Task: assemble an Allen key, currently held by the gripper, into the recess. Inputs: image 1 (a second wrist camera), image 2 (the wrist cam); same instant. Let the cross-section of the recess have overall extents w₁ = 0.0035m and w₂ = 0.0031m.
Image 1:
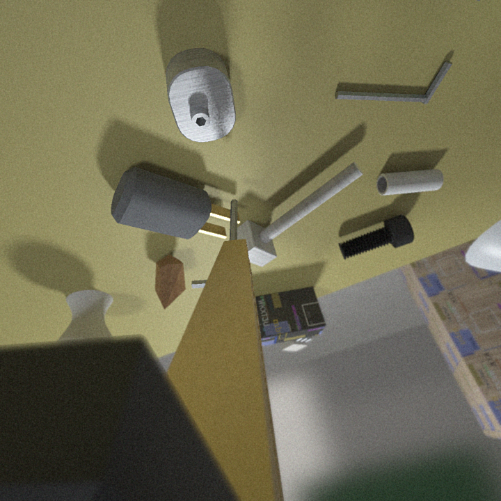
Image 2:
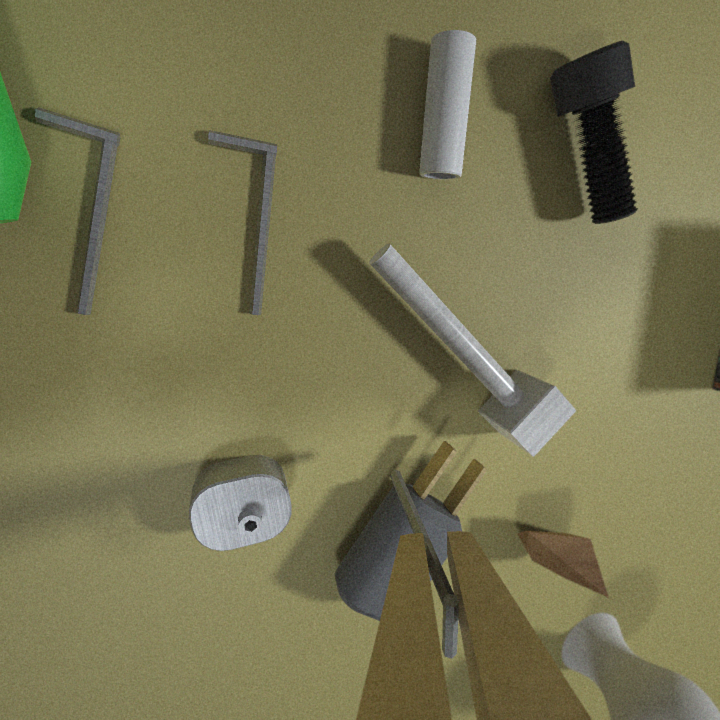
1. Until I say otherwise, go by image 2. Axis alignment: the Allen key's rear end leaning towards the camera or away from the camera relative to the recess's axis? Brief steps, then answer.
If it were straight, the Allen key would be seen about 34° from end-on
It's seen about 42° from end-on
Its rear end leans 42 - 34 = 8° away from the camera, so its tip points towards the camera
So: Away

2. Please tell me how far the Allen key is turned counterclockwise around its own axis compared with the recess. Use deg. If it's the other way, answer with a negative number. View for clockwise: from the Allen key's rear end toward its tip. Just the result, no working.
0

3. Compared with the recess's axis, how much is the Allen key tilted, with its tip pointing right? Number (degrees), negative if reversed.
6

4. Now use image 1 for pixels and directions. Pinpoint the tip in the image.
[234, 201]

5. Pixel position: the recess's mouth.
[200, 121]

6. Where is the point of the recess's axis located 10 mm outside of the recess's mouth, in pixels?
[204, 141]

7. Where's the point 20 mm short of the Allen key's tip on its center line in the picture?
[233, 237]

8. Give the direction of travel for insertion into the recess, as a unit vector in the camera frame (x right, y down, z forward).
[-0.19, -0.81, 0.55]

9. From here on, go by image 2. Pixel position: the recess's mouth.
[250, 526]

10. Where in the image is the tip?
[394, 473]

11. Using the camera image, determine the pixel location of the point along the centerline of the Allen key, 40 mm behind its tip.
[450, 604]

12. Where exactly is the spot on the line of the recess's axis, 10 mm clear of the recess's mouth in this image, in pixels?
[252, 550]

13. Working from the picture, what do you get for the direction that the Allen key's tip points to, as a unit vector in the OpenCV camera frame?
[-0.20, -0.41, 0.89]

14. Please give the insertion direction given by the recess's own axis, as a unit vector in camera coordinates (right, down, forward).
[-0.27, -0.24, 0.93]

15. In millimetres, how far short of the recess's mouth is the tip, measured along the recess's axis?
0.4 mm

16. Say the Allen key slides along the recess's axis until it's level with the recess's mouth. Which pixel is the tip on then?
[394, 473]

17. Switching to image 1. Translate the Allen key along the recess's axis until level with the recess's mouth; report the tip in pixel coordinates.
[234, 200]

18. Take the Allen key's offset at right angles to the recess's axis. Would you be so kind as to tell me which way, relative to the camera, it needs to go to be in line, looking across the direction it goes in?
Toward the camera

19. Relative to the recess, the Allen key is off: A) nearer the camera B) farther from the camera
B
